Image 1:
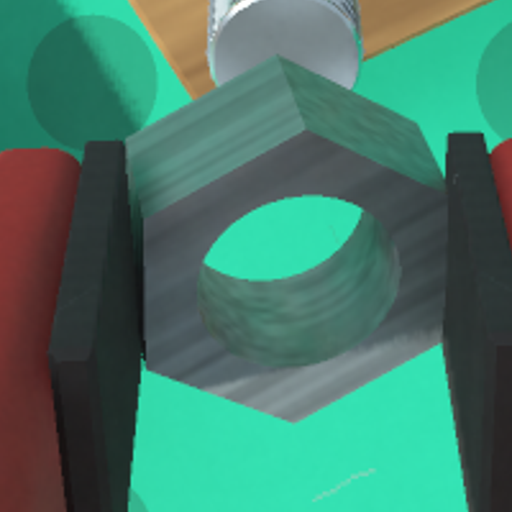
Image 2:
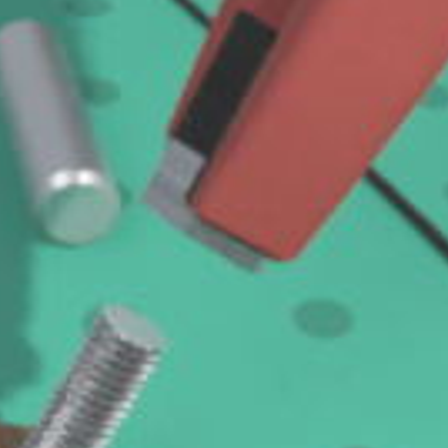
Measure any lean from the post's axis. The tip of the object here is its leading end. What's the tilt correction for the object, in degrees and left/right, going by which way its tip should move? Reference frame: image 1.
10° right
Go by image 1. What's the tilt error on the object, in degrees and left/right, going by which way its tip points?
10° left
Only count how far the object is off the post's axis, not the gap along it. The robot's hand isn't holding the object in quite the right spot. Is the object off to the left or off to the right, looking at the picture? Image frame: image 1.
It's off to the left.
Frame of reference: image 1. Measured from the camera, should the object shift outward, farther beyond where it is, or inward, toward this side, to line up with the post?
Inward
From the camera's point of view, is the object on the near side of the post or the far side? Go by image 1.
The far side.
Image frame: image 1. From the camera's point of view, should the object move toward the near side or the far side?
Toward the near side.
